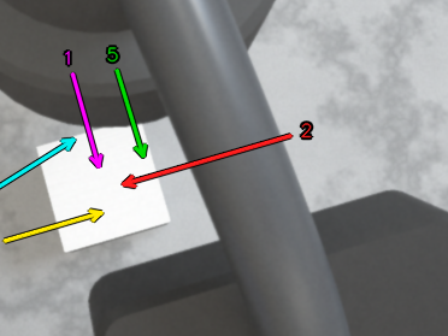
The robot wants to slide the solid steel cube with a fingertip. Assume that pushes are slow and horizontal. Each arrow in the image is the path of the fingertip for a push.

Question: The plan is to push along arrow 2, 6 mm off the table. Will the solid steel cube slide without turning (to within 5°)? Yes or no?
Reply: Yes
